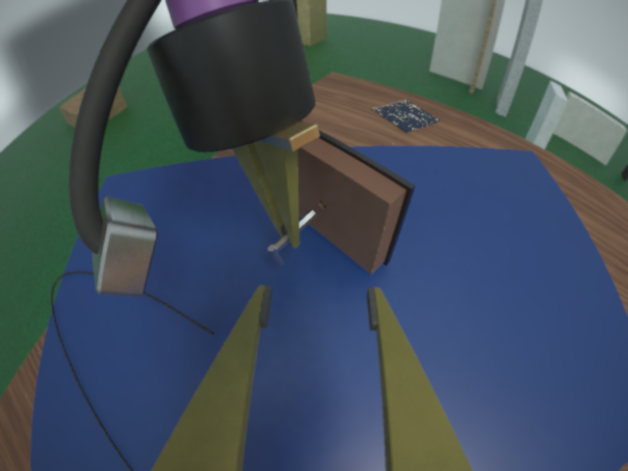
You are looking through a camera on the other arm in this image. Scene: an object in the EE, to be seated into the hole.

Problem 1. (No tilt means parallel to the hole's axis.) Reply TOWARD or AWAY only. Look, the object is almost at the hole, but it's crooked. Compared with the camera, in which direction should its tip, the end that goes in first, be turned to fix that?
AWAY
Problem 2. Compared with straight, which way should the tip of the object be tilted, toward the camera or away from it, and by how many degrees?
Away from the camera, 5°
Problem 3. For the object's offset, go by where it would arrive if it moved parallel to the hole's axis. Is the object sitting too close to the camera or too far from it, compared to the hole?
Too far
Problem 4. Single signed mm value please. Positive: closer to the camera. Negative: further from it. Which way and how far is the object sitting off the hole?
-2.5
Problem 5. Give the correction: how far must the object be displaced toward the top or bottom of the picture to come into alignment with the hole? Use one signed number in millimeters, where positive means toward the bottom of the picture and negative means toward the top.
-1.4 mm
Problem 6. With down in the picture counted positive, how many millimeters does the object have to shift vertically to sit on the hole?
-1.4 mm
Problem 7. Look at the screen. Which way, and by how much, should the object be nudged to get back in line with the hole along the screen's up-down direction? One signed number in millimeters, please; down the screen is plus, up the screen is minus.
-1.4 mm
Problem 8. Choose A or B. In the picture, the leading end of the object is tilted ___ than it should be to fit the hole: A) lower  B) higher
B
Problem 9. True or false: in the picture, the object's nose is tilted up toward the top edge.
True
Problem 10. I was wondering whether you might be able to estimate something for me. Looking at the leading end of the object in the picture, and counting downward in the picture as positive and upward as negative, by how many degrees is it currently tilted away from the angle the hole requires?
-5°
